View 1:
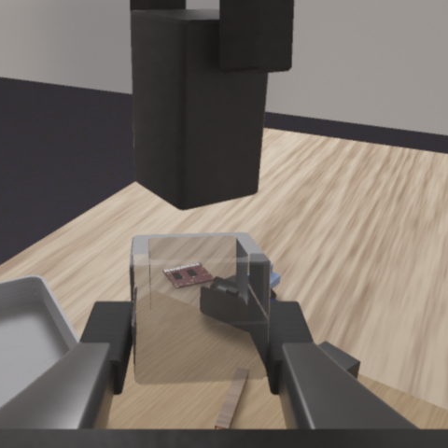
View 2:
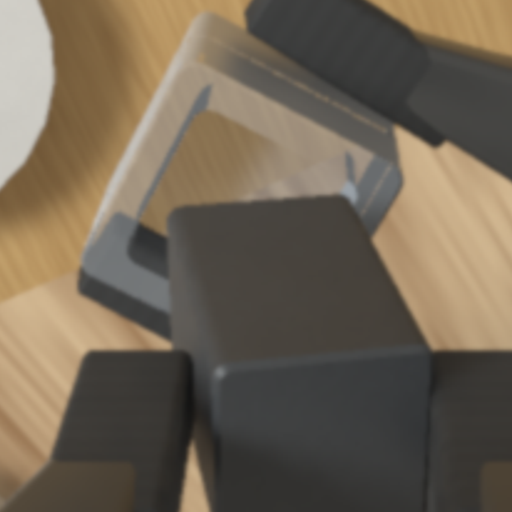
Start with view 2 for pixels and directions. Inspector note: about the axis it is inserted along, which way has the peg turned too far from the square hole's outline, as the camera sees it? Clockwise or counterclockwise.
counterclockwise

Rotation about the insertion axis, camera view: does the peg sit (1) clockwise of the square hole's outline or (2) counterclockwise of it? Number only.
2

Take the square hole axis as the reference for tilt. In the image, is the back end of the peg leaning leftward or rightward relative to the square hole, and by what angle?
Rightward, 12.2°

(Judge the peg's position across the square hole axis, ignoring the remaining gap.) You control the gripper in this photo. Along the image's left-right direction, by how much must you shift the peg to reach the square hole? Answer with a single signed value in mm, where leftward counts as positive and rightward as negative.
+2.6 mm

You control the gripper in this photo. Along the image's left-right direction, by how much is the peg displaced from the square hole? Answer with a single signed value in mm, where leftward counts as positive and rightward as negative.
-2.6 mm

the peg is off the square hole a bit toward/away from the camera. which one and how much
away, 1.2 mm

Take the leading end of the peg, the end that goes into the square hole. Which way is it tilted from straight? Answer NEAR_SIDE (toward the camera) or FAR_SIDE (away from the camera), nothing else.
NEAR_SIDE
